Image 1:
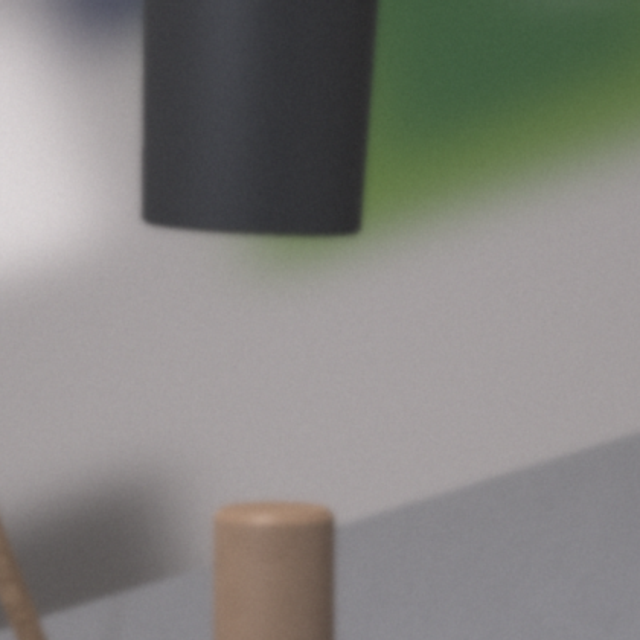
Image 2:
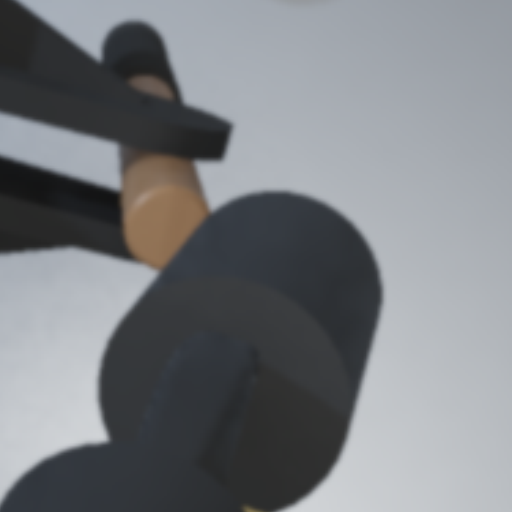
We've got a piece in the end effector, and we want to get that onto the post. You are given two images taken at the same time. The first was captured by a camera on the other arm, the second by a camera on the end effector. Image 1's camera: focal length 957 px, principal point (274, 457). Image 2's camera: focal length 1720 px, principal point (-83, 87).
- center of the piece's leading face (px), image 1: (251, 228)
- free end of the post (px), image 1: (274, 507)
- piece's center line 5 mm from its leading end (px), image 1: (255, 142)
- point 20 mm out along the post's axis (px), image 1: (274, 142)
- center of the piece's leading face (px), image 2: (278, 288)
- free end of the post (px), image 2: (169, 230)
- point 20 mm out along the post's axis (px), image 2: (183, 297)
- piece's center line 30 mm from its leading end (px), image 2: (205, 430)
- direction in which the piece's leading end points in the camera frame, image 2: [0.32, -0.13, 0.94]
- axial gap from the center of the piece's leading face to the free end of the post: 16.4 mm
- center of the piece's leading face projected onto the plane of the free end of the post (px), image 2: (255, 234)
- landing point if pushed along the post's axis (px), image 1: (252, 495)
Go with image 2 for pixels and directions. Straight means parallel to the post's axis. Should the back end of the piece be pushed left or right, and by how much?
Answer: Right, 12.9°
